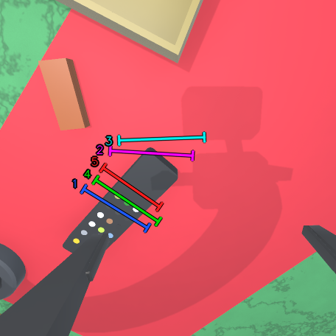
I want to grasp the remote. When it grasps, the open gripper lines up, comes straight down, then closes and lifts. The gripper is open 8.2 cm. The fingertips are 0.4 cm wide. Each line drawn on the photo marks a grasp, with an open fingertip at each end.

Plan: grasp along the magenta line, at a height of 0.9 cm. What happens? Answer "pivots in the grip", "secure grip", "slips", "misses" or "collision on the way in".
slips
